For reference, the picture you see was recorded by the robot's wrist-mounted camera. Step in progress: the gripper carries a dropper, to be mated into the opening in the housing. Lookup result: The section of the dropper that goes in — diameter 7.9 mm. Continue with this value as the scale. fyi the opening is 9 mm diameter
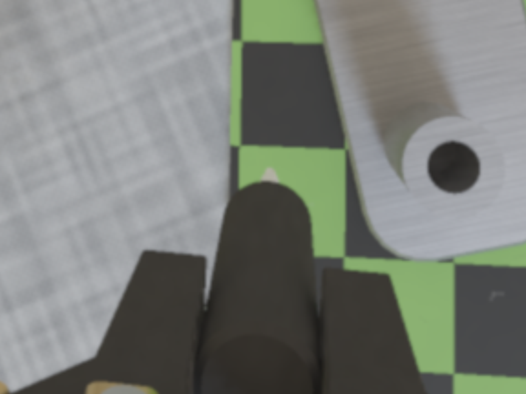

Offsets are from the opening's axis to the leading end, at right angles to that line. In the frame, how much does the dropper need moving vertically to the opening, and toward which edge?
1.1 mm, toward the top edge
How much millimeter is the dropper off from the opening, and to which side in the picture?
31.3 mm to the left
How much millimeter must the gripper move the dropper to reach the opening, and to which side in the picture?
31.3 mm to the right
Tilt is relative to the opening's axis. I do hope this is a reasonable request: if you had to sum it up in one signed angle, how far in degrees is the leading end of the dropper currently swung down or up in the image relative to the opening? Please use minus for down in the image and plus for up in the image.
+8°
